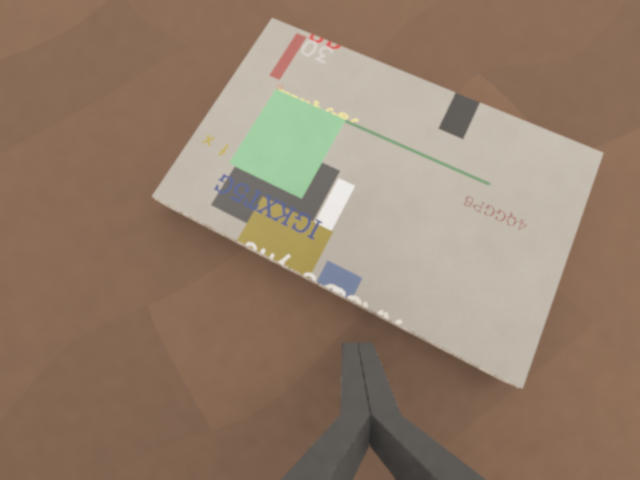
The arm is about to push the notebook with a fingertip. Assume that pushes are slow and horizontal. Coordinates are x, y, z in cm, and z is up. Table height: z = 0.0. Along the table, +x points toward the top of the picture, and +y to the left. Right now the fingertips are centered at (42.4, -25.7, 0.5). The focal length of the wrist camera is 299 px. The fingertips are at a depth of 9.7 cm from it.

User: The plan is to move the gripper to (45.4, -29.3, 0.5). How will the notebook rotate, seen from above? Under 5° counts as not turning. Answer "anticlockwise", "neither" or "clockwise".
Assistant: anticlockwise
